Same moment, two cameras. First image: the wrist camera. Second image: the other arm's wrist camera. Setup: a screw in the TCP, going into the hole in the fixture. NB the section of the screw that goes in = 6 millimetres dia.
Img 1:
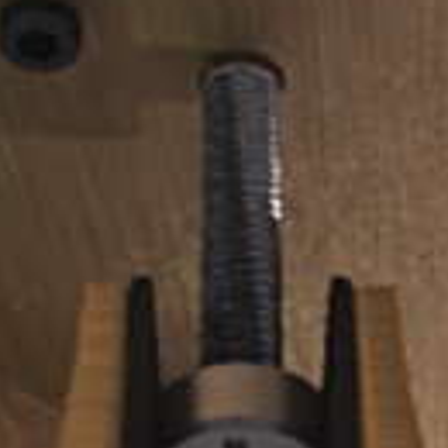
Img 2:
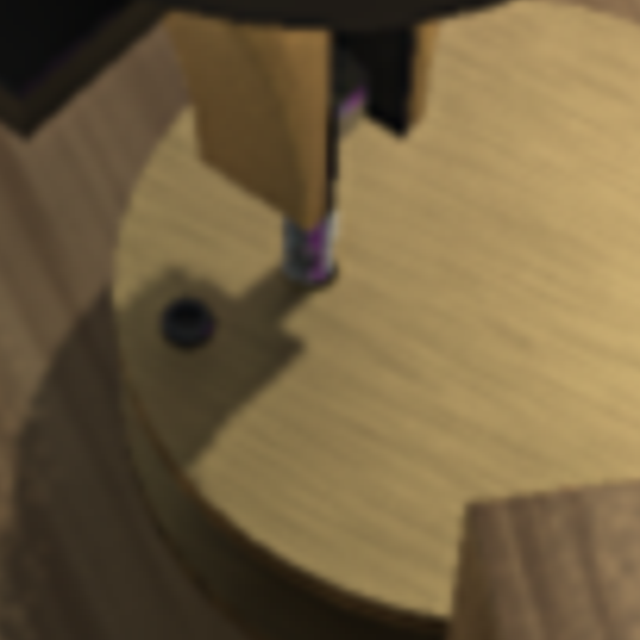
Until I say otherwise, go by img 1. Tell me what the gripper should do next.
It's lined up and straight, so slide it straight in.

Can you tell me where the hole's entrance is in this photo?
[241, 81]

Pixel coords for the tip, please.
[241, 90]

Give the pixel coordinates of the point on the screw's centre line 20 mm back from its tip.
[241, 306]

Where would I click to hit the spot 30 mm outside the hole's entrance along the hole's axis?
[241, 418]

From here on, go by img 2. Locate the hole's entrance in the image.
[308, 270]

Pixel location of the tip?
[307, 263]

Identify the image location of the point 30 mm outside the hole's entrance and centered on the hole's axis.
[313, 103]

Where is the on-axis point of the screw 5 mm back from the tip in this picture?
[307, 237]

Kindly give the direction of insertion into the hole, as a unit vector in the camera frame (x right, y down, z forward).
[0.00, 0.65, 0.76]

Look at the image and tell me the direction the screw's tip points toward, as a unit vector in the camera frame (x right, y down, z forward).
[0.00, 0.65, 0.76]

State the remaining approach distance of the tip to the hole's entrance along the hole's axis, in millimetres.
1 mm

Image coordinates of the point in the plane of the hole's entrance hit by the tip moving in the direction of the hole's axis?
[306, 268]

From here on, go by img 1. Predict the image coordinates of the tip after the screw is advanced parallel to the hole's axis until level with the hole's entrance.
[241, 79]
